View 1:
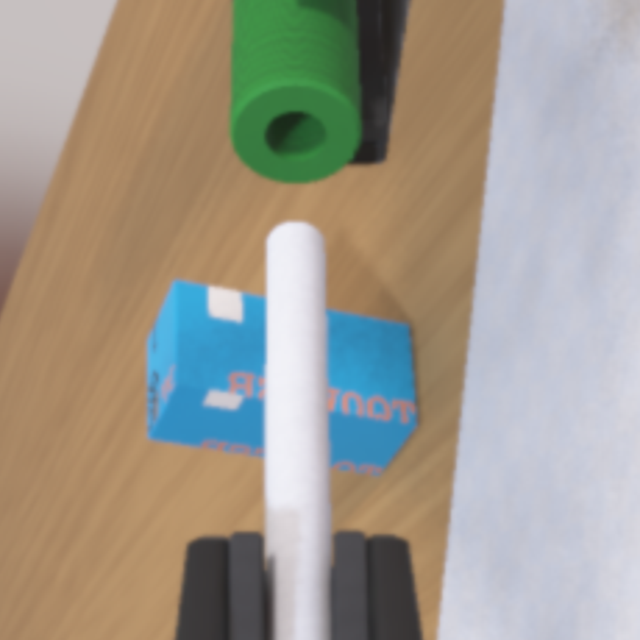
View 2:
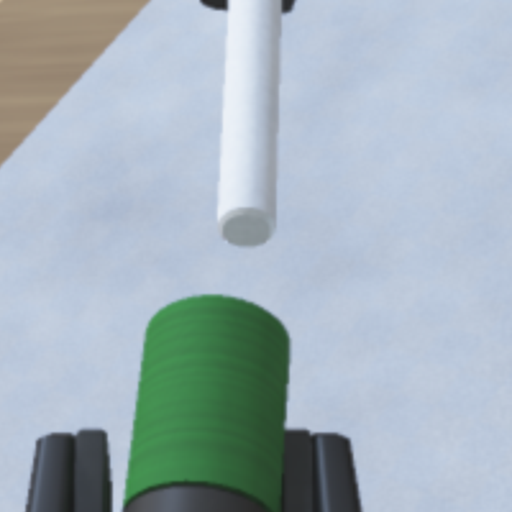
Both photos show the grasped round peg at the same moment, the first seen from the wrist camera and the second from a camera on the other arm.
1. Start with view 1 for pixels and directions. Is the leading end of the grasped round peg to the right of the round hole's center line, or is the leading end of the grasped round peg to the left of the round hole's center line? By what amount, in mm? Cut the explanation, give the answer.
0.1 mm left

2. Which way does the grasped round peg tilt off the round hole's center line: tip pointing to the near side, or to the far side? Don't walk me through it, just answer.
far side

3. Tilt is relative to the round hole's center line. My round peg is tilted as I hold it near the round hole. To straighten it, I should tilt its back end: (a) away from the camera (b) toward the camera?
a

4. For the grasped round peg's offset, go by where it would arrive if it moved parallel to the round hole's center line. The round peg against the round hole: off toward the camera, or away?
away

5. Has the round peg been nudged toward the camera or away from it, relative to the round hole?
Away from it
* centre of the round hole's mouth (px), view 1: (295, 136)
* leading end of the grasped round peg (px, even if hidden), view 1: (295, 241)
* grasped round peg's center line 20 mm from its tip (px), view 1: (297, 411)
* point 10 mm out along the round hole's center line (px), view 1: (296, 214)
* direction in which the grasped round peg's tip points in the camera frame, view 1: [-0.02, -0.84, 0.55]
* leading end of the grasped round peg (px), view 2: (246, 231)
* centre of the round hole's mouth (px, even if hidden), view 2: (218, 338)
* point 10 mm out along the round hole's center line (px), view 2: (227, 245)
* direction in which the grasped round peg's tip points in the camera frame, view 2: [-0.04, 0.87, -0.49]
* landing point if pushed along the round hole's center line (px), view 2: (236, 339)
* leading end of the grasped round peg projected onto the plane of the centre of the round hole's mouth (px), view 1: (295, 149)
